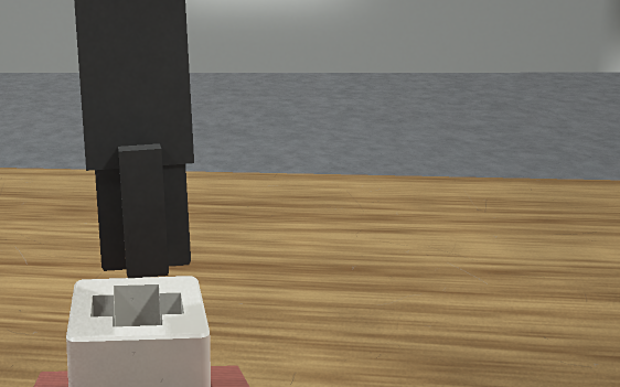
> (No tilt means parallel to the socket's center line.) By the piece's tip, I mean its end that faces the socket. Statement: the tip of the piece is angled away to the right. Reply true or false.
true

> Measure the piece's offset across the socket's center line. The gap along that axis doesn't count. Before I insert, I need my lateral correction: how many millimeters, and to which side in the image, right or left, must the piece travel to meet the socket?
1.5 mm, left

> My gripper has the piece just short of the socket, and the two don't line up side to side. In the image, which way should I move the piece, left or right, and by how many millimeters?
Left, 1.5 mm

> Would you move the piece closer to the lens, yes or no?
No

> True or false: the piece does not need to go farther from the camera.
False

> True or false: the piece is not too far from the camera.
True
